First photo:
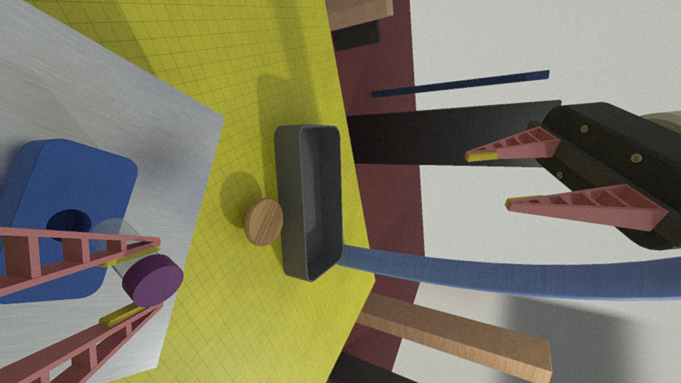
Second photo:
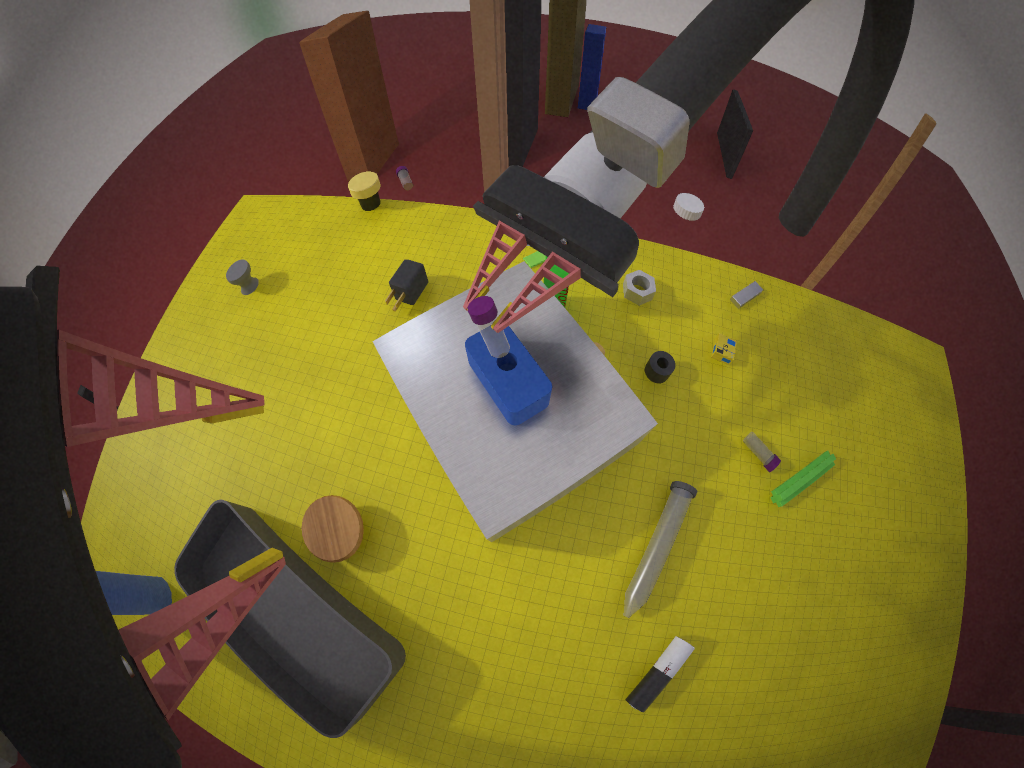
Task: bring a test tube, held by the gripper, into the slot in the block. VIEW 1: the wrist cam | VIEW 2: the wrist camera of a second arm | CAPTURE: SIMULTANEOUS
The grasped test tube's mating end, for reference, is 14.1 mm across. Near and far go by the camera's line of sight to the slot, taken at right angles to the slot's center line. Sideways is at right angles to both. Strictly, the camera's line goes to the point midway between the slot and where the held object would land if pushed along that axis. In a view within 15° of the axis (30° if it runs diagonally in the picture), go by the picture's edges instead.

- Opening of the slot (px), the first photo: (70, 225)
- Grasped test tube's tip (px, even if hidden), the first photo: (110, 231)
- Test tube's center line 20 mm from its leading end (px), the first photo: (131, 255)
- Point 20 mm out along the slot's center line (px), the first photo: (88, 231)
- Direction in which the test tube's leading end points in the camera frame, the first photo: [-0.80, -0.41, 0.44]
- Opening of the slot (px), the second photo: (507, 361)
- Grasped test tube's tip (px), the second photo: (500, 350)
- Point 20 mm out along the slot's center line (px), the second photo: (506, 348)
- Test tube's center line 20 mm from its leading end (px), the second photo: (491, 330)
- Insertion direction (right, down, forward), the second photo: [0.02, 0.42, 0.91]
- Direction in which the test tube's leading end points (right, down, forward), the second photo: [0.27, 0.60, 0.76]
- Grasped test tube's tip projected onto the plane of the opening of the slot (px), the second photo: (501, 366)
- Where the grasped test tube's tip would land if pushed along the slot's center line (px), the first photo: (86, 224)
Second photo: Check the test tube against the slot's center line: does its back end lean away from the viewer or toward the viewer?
Away
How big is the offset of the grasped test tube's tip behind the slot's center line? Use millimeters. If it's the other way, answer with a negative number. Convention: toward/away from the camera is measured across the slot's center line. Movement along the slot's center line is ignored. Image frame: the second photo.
-4.0
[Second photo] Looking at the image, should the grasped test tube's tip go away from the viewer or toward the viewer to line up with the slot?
Away
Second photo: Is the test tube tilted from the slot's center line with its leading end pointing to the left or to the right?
Right
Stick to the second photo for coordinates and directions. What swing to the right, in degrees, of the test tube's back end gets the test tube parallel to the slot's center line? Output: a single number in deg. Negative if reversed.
14
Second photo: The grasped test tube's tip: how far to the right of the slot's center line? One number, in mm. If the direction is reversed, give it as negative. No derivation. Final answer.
-4.2
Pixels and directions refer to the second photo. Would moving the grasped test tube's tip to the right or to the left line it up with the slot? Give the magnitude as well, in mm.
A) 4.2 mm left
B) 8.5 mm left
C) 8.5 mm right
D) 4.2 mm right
D
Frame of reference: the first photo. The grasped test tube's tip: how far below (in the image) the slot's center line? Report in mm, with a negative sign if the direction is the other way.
-2.8
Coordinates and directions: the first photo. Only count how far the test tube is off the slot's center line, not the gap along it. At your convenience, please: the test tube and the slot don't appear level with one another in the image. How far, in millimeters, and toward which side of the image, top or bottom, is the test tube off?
Toward the top, 2.8 mm
